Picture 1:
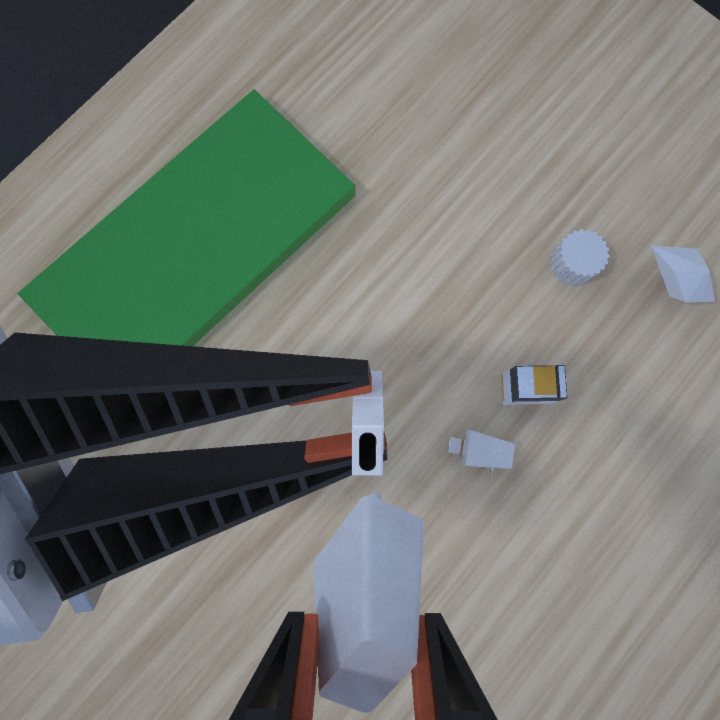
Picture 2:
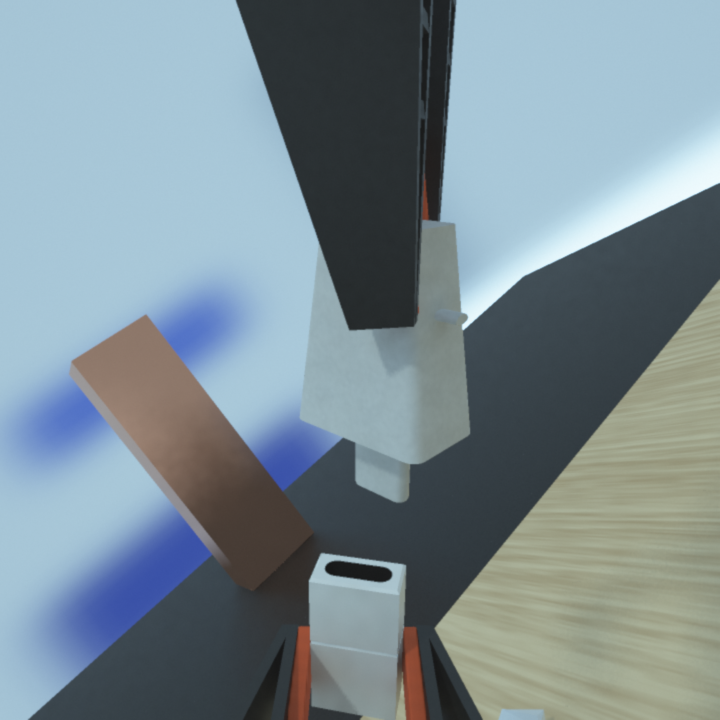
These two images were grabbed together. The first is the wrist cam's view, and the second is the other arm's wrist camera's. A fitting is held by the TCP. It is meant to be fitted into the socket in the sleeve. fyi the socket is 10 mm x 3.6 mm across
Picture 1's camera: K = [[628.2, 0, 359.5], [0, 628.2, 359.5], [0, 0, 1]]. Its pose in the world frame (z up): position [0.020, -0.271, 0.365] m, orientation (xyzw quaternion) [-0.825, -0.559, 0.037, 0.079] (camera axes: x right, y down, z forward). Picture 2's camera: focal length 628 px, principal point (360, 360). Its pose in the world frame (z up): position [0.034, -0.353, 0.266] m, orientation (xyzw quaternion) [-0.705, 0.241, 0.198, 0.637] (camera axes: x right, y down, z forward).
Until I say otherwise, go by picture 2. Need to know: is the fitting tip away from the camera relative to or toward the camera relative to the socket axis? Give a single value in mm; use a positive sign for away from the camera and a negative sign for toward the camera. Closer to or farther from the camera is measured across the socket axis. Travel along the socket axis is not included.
-1
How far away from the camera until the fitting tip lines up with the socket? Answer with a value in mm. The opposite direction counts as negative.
1
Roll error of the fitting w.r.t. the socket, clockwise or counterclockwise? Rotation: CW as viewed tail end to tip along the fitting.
Clockwise
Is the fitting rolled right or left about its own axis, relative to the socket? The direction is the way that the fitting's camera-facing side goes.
Left
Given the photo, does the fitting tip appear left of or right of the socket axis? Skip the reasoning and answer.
Right
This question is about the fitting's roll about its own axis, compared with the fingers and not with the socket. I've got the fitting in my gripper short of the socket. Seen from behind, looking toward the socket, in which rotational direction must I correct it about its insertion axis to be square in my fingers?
Counter-clockwise
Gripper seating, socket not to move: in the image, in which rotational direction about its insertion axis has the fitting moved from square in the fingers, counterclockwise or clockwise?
Clockwise
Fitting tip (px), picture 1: (367, 507)
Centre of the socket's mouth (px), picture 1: (367, 452)
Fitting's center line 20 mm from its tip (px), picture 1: (367, 589)
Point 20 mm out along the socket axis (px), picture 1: (367, 517)
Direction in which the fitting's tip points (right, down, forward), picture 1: [0.01, -0.47, 0.88]
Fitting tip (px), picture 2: (381, 490)
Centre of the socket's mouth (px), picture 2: (358, 571)
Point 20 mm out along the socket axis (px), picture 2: (359, 446)
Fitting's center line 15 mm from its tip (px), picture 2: (383, 387)
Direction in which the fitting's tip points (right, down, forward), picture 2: [-0.01, 0.94, 0.33]
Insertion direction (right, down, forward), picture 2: [-0.01, 0.94, 0.33]
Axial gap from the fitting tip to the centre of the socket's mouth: 14 mm
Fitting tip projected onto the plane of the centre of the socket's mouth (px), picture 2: (379, 574)
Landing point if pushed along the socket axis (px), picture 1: (367, 463)
